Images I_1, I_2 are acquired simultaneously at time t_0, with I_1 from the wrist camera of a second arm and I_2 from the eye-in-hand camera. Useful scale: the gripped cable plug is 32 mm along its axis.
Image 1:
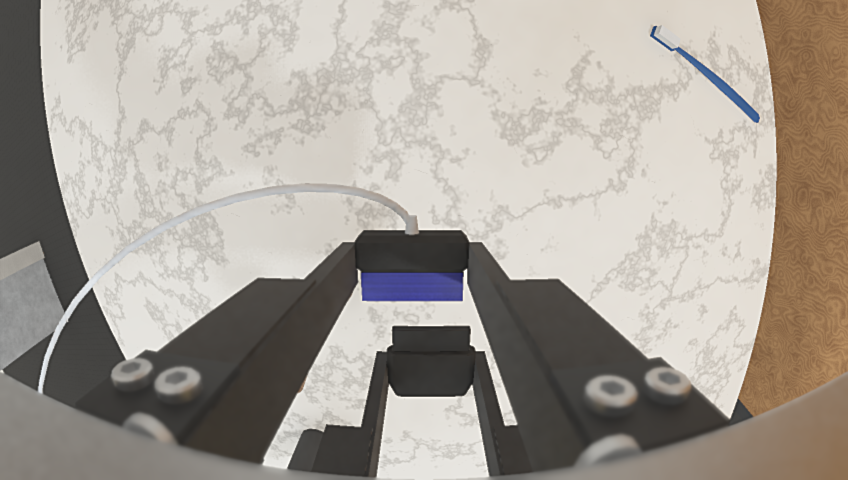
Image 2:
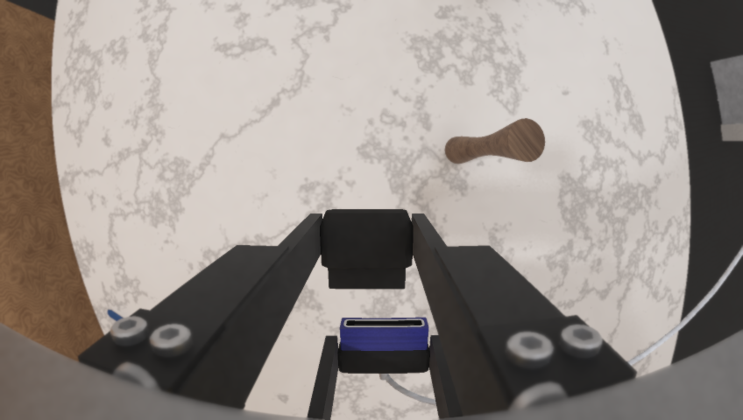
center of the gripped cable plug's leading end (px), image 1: [431, 327]
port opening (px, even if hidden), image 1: [412, 296]
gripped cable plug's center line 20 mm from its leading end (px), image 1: [430, 369]
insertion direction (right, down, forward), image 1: [0.00, -0.97, -0.26]
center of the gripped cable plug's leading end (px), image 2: [366, 287]
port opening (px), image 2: [384, 323]
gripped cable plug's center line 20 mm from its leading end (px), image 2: [366, 240]
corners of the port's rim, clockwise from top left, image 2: [346, 320], [421, 320], [422, 325], [345, 325]
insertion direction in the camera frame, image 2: [0.01, 0.98, 0.18]
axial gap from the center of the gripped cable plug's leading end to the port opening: 15 mm
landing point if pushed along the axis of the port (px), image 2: [367, 319]
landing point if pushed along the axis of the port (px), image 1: [431, 292]
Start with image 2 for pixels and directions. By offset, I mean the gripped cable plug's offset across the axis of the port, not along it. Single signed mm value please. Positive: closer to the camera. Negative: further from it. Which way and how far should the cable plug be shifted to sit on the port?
3
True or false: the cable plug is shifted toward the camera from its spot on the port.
False
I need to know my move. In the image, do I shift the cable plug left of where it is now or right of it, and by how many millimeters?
Right of it, 7 mm
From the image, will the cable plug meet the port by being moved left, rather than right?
No
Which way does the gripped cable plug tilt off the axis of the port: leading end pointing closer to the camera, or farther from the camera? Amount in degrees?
0°
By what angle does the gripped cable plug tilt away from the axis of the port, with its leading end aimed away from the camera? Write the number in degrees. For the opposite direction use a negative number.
0
